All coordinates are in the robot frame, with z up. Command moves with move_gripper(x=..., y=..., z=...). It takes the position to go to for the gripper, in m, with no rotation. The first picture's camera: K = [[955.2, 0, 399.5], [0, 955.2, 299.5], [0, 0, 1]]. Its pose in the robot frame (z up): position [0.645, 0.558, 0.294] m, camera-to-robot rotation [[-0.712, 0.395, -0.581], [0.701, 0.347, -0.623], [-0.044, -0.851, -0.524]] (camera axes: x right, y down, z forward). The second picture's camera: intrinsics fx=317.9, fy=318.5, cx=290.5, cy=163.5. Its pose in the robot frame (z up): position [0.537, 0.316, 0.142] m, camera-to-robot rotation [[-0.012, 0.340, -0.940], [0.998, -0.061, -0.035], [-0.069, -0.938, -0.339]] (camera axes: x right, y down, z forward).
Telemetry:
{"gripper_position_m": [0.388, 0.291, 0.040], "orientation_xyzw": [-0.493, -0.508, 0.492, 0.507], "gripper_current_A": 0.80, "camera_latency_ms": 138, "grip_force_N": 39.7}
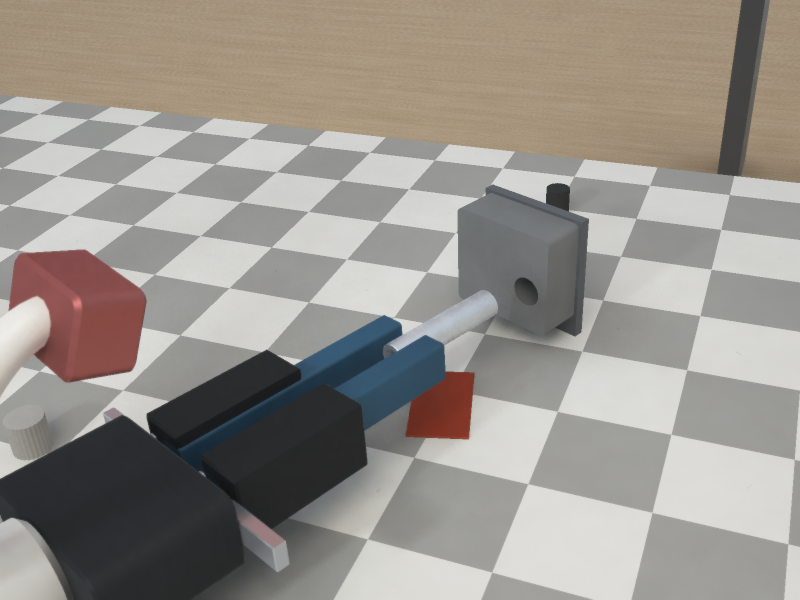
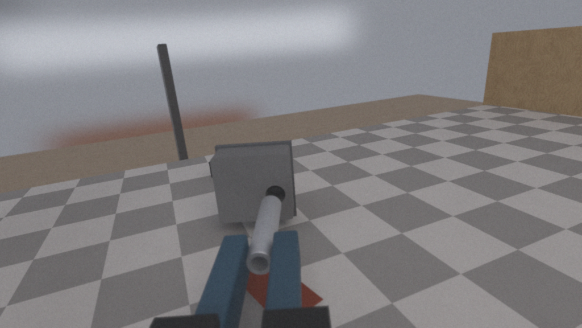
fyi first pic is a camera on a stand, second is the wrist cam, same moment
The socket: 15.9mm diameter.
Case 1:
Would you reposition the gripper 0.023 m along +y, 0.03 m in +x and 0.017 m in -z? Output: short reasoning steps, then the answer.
Now at [0.388, 0.291, 0.040]
Move by [0.030, 0.023, -0.017]
x: 0.388 + 0.030 = 0.418
y: 0.291 + 0.023 = 0.314
z: 0.040 - 0.017 = 0.023
Answer: move_gripper(x=0.418, y=0.314, z=0.023)

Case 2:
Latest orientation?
[-0.493, -0.508, 0.492, 0.507]

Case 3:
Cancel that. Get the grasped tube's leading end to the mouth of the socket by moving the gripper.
move_gripper(x=0.358, y=0.292, z=0.033)
